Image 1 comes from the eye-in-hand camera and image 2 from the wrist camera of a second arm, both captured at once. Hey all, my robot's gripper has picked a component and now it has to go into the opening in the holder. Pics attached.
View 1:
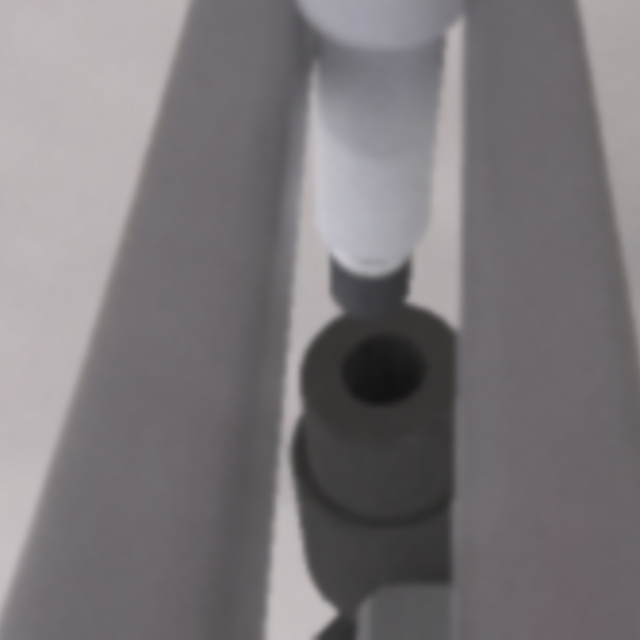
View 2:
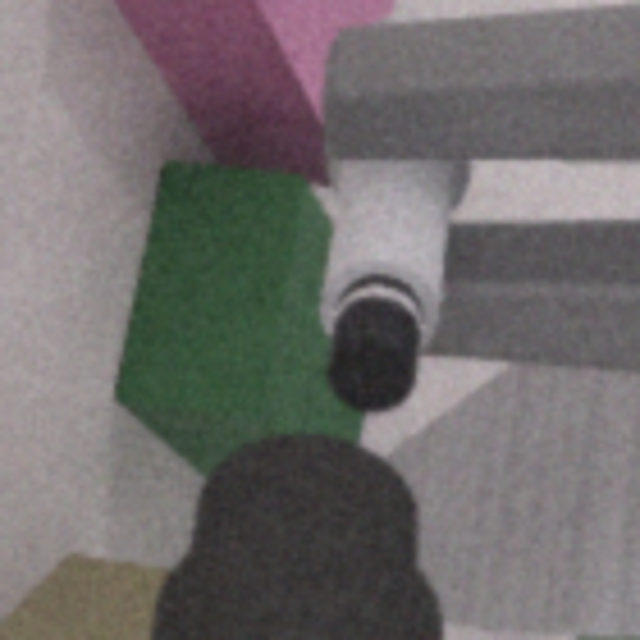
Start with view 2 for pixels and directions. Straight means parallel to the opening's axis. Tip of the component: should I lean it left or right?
Right.
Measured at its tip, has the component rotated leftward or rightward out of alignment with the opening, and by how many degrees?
Leftward, 2.5°
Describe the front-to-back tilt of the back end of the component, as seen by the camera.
Leaning away from the camera
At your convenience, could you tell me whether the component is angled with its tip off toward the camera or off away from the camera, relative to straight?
Toward
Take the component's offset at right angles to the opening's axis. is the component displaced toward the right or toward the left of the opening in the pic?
toward the right
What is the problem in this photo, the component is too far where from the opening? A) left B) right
B
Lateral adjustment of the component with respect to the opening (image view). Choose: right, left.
Left
